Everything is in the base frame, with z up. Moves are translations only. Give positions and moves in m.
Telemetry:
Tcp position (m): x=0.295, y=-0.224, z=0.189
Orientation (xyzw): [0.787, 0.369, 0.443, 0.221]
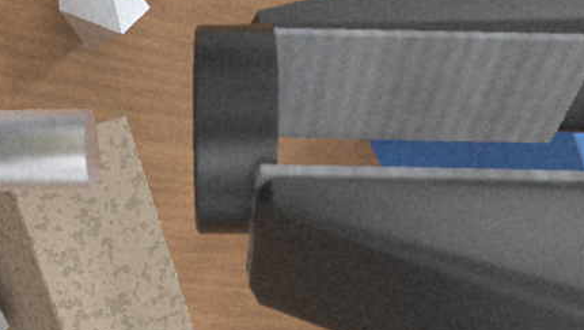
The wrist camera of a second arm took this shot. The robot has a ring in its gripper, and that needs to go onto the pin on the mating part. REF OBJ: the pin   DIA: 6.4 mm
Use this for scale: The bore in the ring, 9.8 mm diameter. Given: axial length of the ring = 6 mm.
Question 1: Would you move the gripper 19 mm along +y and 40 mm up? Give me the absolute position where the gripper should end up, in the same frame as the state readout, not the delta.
x=0.295, y=-0.205, z=0.229
